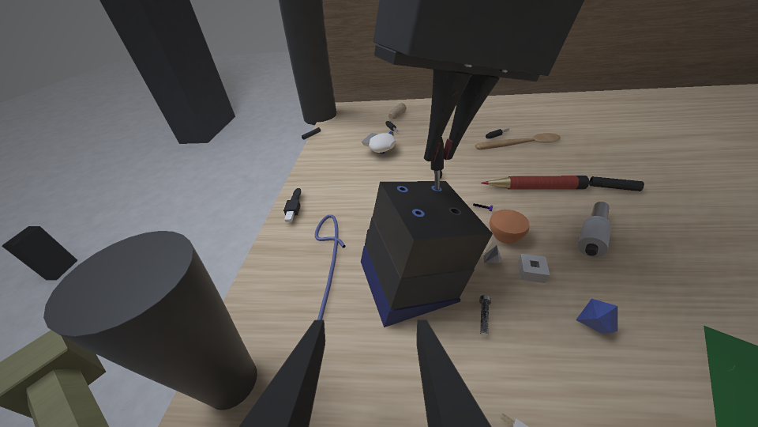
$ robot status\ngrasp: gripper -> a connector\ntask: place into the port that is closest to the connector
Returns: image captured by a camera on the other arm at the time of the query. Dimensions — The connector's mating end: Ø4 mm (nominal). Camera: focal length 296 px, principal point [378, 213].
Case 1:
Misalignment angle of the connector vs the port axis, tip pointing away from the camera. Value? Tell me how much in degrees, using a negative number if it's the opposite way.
-3

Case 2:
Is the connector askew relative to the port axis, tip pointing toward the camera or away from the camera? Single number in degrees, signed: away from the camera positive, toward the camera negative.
-3

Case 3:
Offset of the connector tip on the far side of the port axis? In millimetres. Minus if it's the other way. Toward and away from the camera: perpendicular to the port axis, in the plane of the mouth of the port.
-4.4

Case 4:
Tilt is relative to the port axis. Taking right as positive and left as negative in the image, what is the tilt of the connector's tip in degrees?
18°

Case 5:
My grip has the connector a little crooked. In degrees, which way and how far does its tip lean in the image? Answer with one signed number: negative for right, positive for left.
-18°
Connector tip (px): [437, 189]
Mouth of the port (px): [436, 188]
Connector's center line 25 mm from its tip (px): [437, 160]
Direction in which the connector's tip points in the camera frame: [0.10, 0.88, 0.47]
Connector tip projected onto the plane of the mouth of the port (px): [436, 191]
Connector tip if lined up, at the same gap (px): [437, 186]
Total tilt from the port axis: 18 deg
